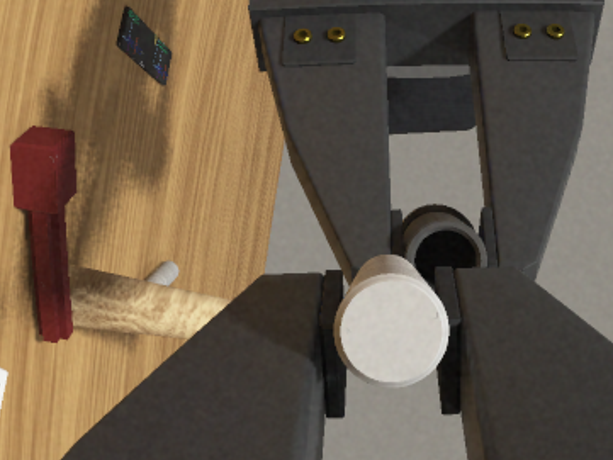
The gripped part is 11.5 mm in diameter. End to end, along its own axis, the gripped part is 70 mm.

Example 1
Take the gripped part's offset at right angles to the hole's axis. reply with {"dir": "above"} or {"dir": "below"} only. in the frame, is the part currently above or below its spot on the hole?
{"dir": "below"}
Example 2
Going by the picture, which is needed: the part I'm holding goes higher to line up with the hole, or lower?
higher
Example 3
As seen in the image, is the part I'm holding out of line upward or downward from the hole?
downward
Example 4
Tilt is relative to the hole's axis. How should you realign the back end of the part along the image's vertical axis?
Tilt it down
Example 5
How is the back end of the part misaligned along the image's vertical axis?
Tilted up
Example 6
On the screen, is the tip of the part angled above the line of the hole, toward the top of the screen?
No
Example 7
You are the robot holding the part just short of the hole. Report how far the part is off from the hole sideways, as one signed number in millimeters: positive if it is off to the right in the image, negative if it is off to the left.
-11.6 mm
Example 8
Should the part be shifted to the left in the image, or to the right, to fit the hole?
It should be shifted to the right.
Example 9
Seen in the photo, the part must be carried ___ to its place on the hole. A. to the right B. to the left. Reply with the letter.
A
